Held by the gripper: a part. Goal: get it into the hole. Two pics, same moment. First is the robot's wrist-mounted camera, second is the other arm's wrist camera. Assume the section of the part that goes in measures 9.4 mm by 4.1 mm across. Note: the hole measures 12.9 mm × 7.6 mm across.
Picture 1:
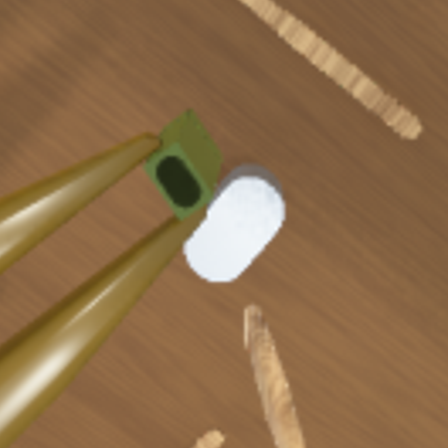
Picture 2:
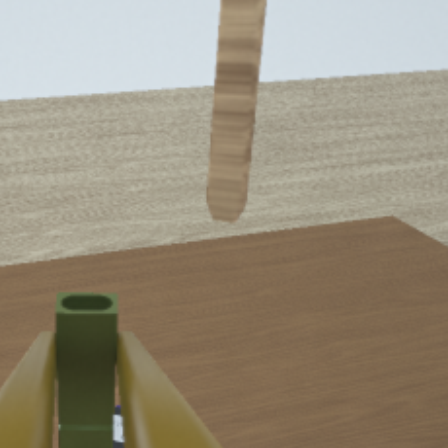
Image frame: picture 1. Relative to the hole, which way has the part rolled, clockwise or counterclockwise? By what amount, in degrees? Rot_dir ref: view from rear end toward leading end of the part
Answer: clockwise, 33°
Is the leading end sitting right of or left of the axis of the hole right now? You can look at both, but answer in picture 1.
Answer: right
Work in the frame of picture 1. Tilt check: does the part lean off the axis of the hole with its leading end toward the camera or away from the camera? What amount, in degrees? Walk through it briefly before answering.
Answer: Leading end at (251, 320)
50 mm back along its center line: (272, 385)
If it were straight, that would be at (244, 408)
The difference has a component of 26.9 px toward the camera
At about 4.85 px/mm, that's 26.9 / 4.85 = 5.5 mm
Its rear end leans asin(5.5 / 50) = 6° that way, so its leading end points away from the camera
Answer: away, 6°
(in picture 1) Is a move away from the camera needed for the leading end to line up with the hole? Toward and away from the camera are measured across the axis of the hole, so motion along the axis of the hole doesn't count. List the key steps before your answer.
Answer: Picture 1: leading end at (251, 320), hole at (178, 182)
Picture 2: leading end at (224, 220), hole at (86, 302)
Let g be the gap along the axis, d the offset away from picture 1's camera, and s the offset to the right in picture 1
s ≈ 22.6 mm
In picture 1 it looks 22.6 mm out along the axis: 0.24 g + 0.96 d - 0.16 s = 22.6
In picture 2 it looks 19.0 mm out along the axis: 0.86 g - 0.37 d + 0.35 s = 19.0
Solving: g = 22.3 mm, d = 21.7 mm
Answer: no
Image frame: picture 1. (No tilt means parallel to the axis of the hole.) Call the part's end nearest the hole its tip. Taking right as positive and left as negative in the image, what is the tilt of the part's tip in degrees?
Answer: -5°
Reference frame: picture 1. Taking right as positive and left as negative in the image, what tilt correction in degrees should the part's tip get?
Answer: 5°
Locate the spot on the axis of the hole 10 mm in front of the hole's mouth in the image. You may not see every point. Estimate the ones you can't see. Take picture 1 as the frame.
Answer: (175, 192)
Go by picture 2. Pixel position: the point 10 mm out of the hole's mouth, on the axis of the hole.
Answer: (87, 266)
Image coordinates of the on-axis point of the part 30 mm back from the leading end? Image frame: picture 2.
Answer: (236, 79)
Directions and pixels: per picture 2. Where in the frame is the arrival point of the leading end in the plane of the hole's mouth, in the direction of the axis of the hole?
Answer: (213, 303)
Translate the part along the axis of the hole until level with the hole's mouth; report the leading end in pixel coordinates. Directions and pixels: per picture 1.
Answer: (253, 290)
